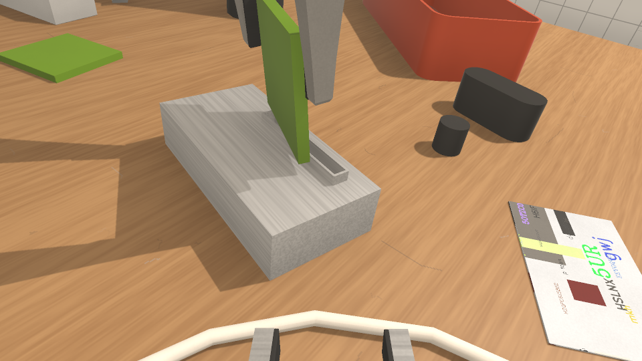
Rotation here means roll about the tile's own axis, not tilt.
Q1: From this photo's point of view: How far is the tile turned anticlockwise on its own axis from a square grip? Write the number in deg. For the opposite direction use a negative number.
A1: -10
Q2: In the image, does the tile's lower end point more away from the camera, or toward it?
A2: Away
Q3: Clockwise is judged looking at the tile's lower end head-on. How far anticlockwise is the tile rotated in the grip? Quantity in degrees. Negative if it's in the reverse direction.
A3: 10
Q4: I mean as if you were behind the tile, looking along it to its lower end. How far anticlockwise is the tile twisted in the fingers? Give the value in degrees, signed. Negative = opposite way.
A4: -10
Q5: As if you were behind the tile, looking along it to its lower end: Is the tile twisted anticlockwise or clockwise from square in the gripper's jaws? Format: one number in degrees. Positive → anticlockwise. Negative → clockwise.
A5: -10
